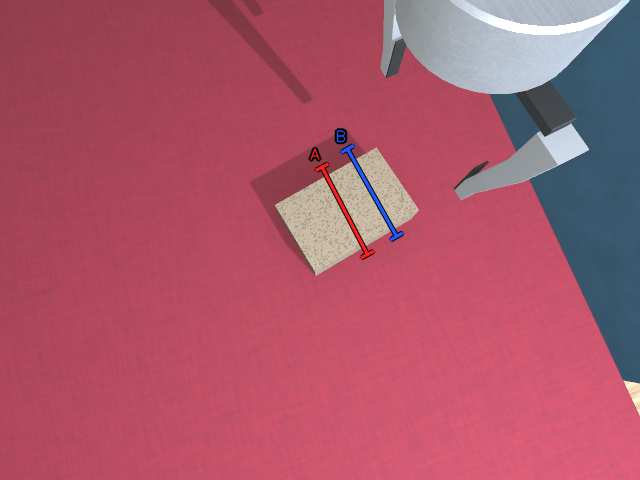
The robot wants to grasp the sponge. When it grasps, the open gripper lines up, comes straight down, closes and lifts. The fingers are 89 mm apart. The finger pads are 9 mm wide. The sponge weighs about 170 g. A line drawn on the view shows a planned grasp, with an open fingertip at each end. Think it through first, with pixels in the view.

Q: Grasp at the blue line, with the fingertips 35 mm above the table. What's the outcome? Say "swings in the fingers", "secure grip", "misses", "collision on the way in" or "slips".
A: Open fingertips: (347, 148) and (396, 236)
Way in: clear.
Between the pads: nothing. They close 5 mm short of it.
Answer: misses
